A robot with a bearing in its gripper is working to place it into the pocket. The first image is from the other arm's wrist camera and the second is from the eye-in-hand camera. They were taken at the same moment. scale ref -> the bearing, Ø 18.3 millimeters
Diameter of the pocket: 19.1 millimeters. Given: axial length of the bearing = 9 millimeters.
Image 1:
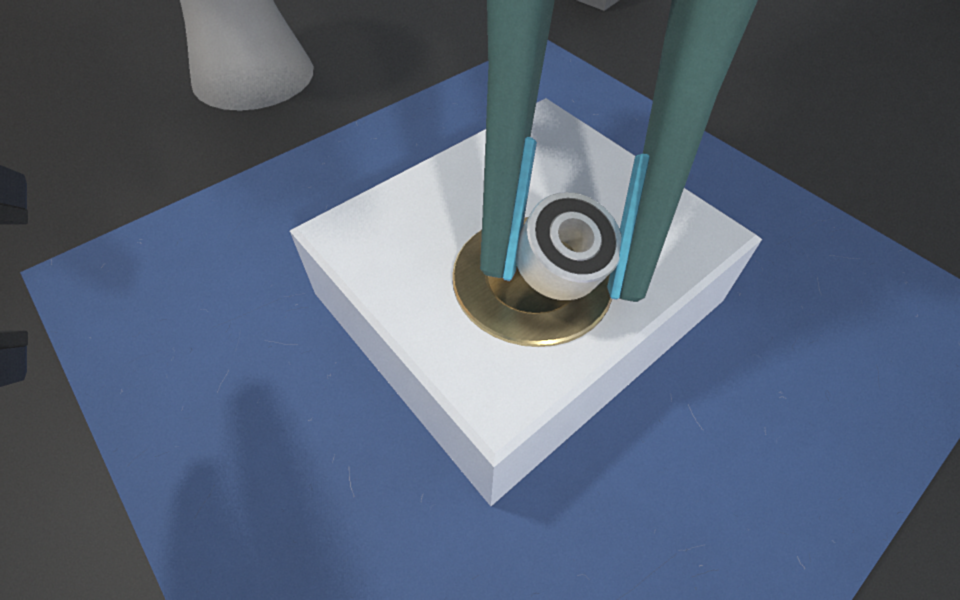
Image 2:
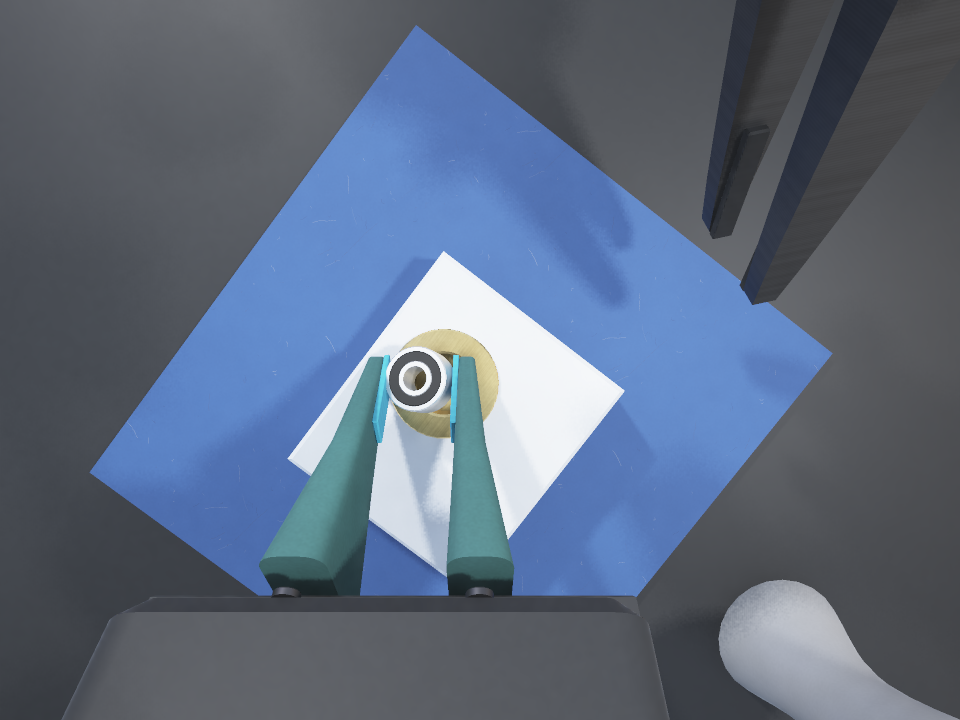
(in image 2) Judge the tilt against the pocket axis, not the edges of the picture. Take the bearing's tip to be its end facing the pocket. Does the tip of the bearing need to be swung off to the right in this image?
No.
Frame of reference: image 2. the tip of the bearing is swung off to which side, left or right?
right
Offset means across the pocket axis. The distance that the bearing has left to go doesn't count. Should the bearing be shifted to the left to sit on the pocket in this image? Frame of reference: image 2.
No
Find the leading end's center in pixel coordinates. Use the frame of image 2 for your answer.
(425, 381)
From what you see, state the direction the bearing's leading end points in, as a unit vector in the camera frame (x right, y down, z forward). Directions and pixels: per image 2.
[0.25, 0.14, 0.96]
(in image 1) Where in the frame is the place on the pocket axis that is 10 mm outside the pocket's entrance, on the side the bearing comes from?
(537, 241)
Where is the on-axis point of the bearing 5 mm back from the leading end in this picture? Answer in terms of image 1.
(568, 245)
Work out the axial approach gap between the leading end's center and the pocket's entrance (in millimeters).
9
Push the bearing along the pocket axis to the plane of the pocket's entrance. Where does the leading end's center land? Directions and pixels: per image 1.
(554, 283)
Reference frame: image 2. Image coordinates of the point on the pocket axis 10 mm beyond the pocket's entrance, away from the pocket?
(441, 387)
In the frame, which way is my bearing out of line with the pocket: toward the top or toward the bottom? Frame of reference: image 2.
top
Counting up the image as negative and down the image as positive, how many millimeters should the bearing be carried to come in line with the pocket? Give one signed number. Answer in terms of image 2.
+2 mm
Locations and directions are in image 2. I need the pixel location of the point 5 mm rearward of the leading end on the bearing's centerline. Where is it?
(419, 380)
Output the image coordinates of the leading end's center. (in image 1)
(559, 256)
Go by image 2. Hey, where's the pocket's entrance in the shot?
(443, 384)
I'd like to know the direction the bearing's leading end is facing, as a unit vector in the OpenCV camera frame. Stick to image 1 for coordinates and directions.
[-0.21, 0.36, 0.91]
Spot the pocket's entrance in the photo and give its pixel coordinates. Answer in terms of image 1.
(533, 273)
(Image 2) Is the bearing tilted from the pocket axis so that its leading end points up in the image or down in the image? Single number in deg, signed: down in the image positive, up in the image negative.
+12
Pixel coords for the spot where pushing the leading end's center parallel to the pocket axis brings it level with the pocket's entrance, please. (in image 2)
(428, 379)
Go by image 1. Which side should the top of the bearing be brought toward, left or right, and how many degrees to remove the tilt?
Left, 14°
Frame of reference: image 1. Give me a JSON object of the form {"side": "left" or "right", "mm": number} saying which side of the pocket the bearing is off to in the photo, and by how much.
{"side": "right", "mm": 5}
